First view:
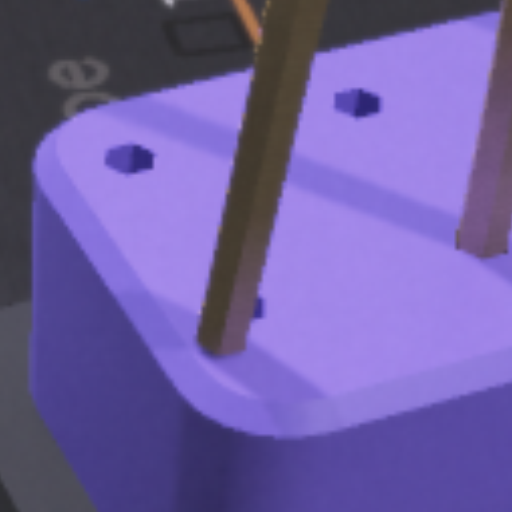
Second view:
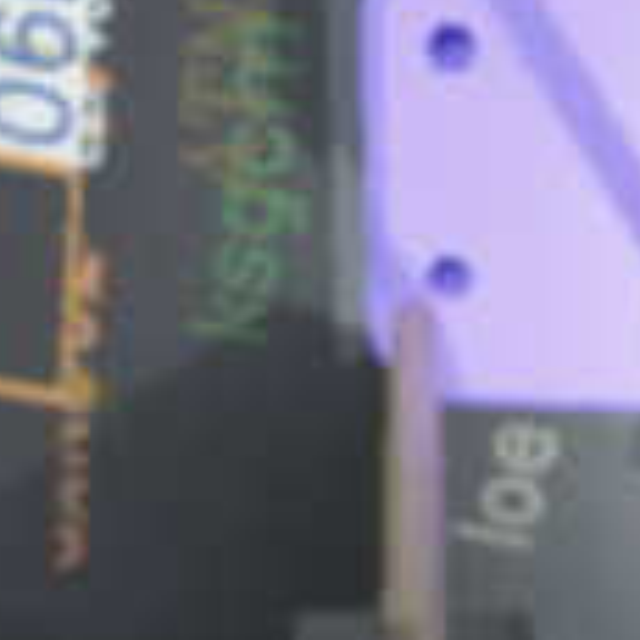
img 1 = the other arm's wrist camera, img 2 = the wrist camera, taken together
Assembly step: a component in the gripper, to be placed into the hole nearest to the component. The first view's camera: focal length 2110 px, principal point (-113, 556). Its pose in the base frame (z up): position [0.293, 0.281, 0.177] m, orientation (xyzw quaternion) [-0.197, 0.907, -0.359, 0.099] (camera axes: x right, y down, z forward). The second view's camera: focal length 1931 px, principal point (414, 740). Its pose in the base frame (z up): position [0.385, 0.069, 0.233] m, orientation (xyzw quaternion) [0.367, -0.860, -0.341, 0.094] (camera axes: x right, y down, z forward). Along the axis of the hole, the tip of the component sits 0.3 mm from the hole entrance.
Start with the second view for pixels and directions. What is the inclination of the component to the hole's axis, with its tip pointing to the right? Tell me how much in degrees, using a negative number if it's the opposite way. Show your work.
Tip at (414, 313)
30 mm back along its center line: (414, 489)
If it were straight, that would be at (384, 478)
The difference has a component of 31.3 px to the right
At about 11.23 px/mm, that's 31.3 / 11.23 = 2.8 mm
Its tail end leans asin(2.8 / 30) = 5° that way, so its tip points to the left
Answer: -5

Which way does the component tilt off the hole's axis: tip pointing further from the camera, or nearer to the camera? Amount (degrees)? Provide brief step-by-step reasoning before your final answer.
If it were straight, the component would be seen about 29° from end-on
It's seen about 31° from end-on
Its tail end leans 31 - 29 = 2° further from the camera, so its tip points nearer to the camera
Answer: nearer, 2°

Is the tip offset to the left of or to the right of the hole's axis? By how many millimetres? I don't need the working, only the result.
left, 2.9 mm

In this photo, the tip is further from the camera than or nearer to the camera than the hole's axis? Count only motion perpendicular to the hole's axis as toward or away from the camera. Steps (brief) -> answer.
The second view: tip at (414, 313), hole at (450, 277)
The first view: tip at (220, 340), hole at (237, 305)
Let g be the gap along the axis, d the offset away from the second view's camera, and s the offset to the right in the second view
s ≈ -2.9 mm
In the second view it looks 4.0 mm out along the axis: 0.47 g + 0.88 d + 0.01 s = 4.0
In the first view it looks -3.0 mm out along the axis: 0.77 g - 0.59 d + 0.23 s = -3.0
Solving: g = 0.3 mm, d = 4.4 mm
Answer: further
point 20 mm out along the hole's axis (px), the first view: (258, 110)
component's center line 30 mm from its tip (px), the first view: (289, 33)
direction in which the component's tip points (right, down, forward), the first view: [-0.06, 0.69, 0.73]
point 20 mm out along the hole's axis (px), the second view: (433, 381)
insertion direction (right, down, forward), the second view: [0.09, -0.66, 0.75]
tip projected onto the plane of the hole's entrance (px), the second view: (414, 312)
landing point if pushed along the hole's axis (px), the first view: (219, 343)
